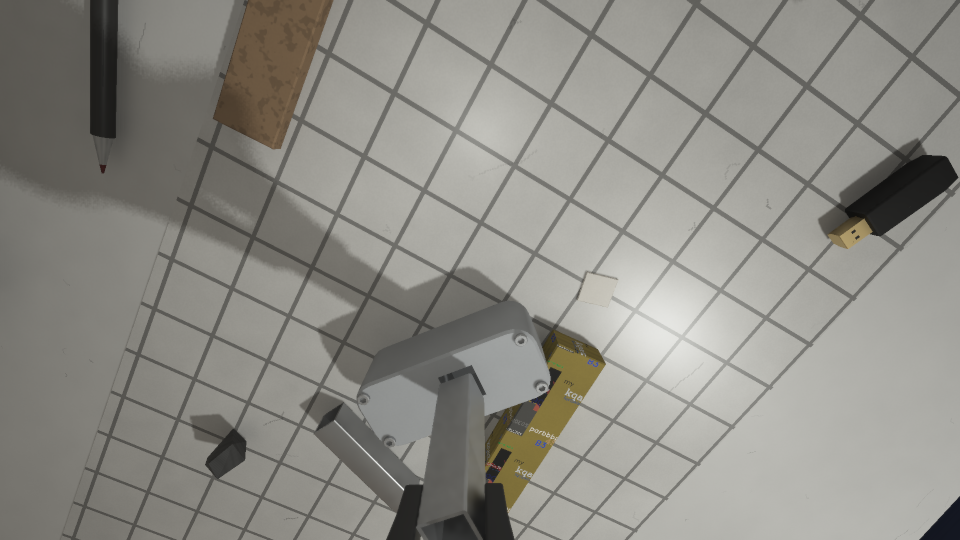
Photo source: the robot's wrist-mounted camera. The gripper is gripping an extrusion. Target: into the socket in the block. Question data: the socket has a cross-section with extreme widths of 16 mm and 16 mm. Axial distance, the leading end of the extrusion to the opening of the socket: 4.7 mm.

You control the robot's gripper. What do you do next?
It's lined up and straight, so push it straight in.
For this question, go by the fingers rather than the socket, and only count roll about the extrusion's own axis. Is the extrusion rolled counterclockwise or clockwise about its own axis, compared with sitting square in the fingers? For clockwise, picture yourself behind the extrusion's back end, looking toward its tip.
counterclockwise
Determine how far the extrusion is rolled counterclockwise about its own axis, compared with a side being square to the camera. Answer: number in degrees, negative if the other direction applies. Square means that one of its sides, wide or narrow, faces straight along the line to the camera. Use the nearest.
27
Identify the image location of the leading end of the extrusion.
(461, 392)
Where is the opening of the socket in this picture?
(462, 386)
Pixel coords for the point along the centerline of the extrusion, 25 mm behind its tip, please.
(458, 434)
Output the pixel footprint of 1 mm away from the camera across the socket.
2.0
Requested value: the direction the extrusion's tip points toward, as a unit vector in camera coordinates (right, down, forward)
[0.00, -0.32, 0.95]
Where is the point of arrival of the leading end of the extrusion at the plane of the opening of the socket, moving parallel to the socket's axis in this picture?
(462, 386)
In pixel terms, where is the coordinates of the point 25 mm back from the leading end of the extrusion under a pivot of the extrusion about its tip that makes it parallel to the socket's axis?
(459, 434)
